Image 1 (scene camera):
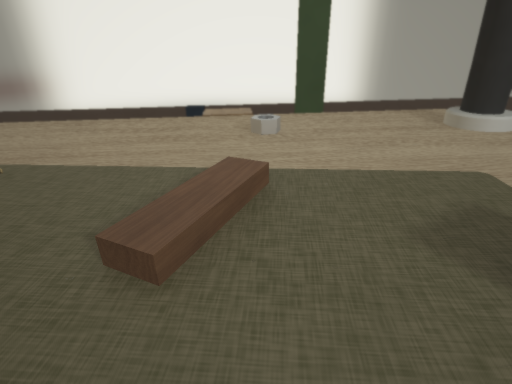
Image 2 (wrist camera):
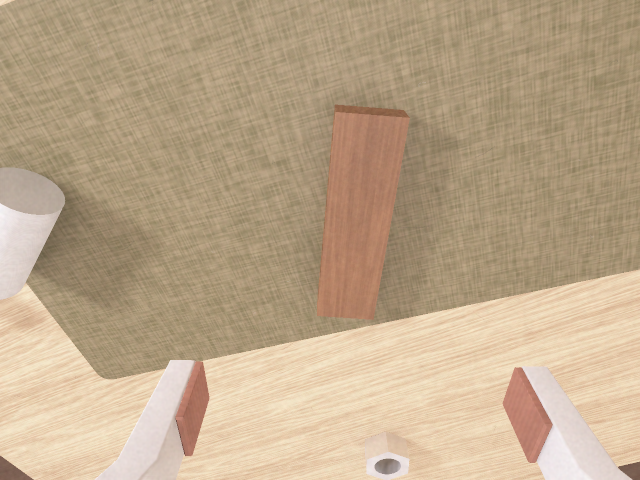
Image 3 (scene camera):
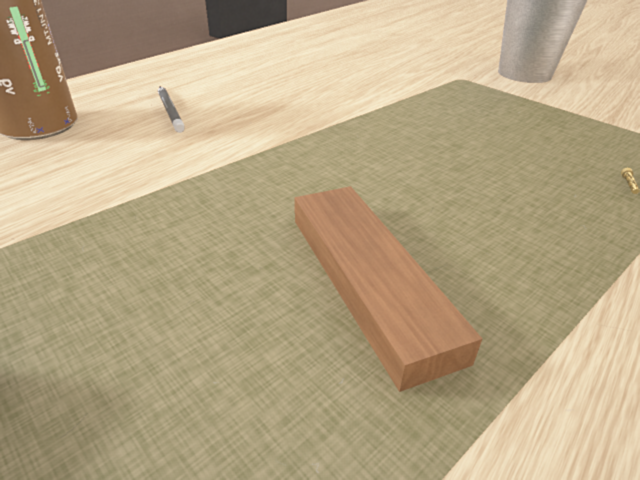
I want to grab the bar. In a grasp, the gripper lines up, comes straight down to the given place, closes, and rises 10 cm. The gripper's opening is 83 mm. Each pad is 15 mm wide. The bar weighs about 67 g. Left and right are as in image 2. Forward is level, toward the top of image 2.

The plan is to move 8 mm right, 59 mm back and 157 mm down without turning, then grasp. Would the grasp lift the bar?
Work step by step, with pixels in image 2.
Open fingertips: (289, 258) and (411, 260)
Their height above the table: 10 mm
Way in: clear.
The fingers overlap it by 9 mm from their tips.
Width at the pads: 41 mm
Once gripped, the pads press on it head-on.
Weight: about 67 g
Center of mass: (356, 223), 28 mm horizontally from the middle of where it's gripped
The pads can hold that.
Answer: Yes.

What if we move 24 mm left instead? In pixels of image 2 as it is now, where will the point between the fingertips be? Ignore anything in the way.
(269, 381)

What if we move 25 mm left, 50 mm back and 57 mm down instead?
(290, 358)

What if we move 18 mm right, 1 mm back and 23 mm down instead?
(408, 328)
